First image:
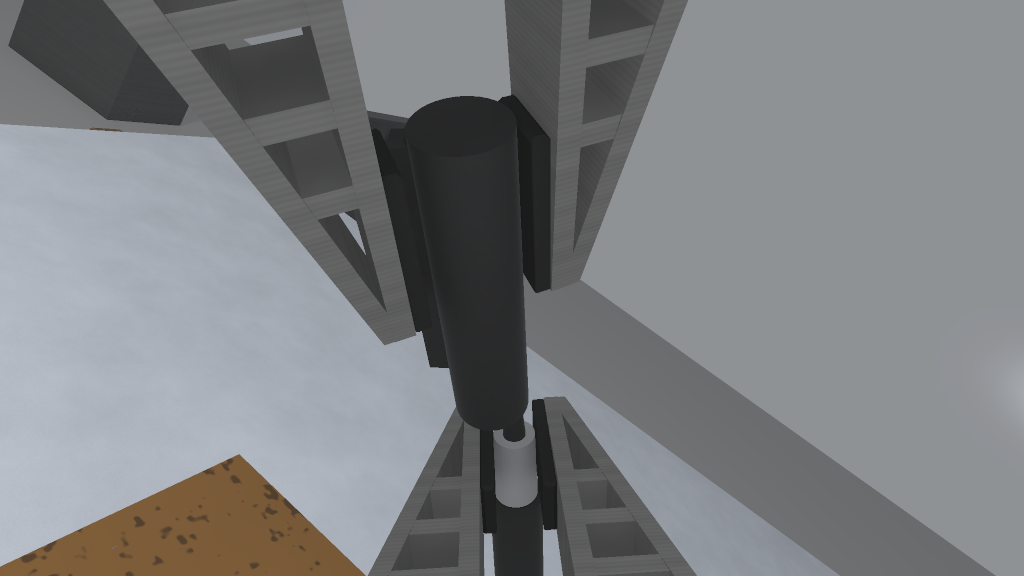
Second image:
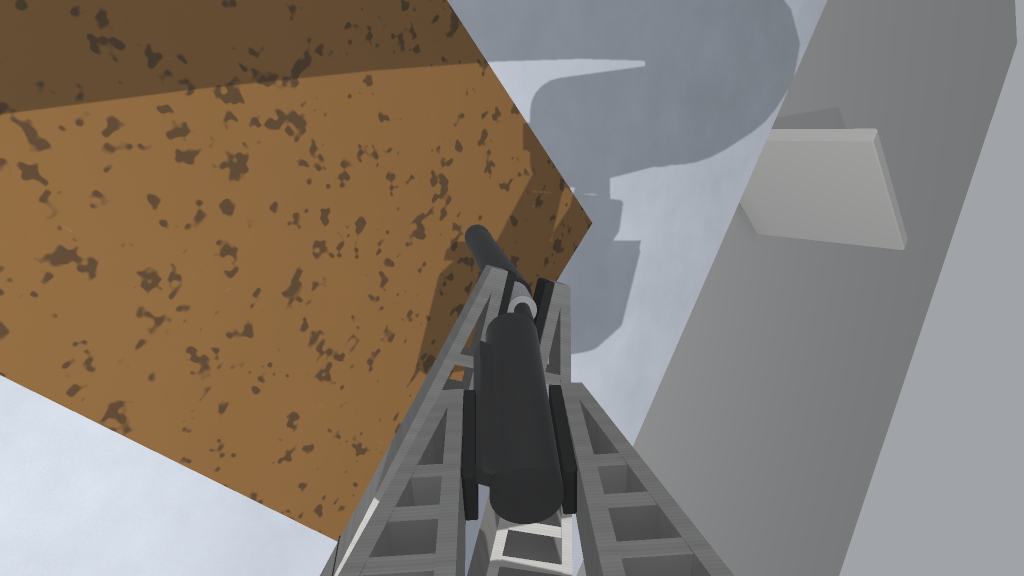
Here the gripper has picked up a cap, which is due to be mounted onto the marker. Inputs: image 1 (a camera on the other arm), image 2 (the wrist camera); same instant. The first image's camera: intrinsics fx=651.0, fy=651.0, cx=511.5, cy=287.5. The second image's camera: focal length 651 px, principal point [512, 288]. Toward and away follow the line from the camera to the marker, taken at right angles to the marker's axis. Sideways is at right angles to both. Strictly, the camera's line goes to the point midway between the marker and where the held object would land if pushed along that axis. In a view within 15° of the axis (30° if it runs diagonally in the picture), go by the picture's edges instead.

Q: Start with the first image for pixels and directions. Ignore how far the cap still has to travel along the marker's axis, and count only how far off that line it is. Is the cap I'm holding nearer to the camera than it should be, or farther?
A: It's nearer than it should be.
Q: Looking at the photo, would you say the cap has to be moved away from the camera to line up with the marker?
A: Yes
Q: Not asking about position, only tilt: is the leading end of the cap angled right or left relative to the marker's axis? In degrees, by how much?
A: right, 1.6°
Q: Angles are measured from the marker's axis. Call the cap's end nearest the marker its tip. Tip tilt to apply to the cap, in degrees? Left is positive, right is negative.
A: +1.6°
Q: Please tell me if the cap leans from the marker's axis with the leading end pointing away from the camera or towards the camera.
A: away
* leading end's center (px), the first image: [492, 400]
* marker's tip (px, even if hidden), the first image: [512, 391]
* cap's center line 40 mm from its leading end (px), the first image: [465, 164]
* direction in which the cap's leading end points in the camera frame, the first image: [0.04, 0.69, 0.72]
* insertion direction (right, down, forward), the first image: [0.03, 0.85, 0.53]
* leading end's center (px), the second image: [511, 334]
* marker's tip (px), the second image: [528, 321]
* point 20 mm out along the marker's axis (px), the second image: [548, 353]
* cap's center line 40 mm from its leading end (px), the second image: [524, 474]
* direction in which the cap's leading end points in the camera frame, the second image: [-0.05, -0.44, 0.90]
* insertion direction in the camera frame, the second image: [-0.14, -0.22, 0.96]
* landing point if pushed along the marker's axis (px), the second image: [510, 332]
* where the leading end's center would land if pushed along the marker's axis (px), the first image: [492, 407]
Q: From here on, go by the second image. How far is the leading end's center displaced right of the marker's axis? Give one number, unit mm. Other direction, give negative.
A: -4.3
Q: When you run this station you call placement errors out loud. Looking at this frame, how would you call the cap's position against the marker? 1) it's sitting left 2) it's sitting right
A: 1
